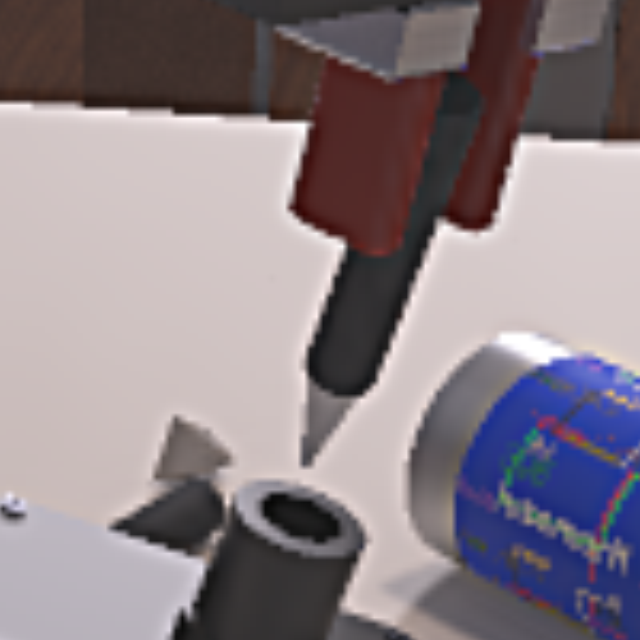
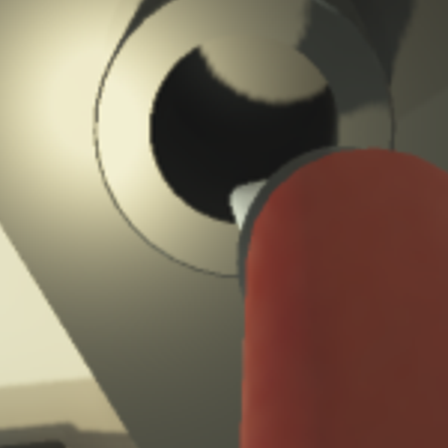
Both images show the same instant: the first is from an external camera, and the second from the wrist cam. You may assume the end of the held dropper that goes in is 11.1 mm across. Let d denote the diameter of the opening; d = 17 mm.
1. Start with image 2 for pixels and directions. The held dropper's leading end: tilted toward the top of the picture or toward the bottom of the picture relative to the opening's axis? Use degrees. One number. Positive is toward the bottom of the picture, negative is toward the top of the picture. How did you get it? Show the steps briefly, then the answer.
Leading end at (244, 199)
10 mm back along its center line: (277, 219)
If it were straight, that would be at (242, 238)
The difference has a component of 18.2 px toward the top of the picture
At about 13.32 px/mm, that's 18.2 / 13.32 = 1.4 mm
Its back end leans asin(1.4 / 10) = 8° that way, so its leading end points toward the bottom of the picture
Answer: 8
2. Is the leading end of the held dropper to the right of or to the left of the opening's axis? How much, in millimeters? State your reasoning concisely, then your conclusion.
Leading end at (244, 199), opening at (244, 129)
Gap along the axis ≈ 10.3 mm
Pushed straight in, it lands at (245, 165)
Its miss has a component of 1.4 px right
Scale that way ≈ 11.24 px/mm
Offset = 1.4 / 11.24 = 0.1 mm
Answer: Right, 0.1 mm
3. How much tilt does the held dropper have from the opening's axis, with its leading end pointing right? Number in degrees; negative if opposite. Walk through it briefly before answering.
Leading end at (244, 199)
10 mm back along its center line: (277, 219)
If it were straight, that would be at (242, 238)
The difference has a component of 34.9 px right
At about 13.35 px/mm, that's 34.9 / 13.35 = 2.6 mm
Its back end leans asin(2.6 / 10) = 15° that way, so its leading end points left
Answer: -15
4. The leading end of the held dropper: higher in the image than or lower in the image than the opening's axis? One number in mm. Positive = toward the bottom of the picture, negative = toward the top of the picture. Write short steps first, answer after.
Leading end at (244, 199), opening at (244, 129)
Gap along the axis ≈ 10.3 mm
Pushed straight in, it lands at (245, 165)
Its miss has a component of 36.1 px toward the bottom of the picture
Scale that way ≈ 11.21 px/mm
Offset = 36.1 / 11.21 = 3.2 mm
Answer: 3.2
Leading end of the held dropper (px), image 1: (305, 463)
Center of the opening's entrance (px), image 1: (300, 517)
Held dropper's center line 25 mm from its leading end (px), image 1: (340, 369)
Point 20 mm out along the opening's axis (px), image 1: (335, 428)
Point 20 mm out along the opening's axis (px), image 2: (241, 194)
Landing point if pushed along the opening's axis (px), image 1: (287, 509)
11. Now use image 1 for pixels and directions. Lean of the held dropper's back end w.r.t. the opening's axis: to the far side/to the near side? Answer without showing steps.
Near side
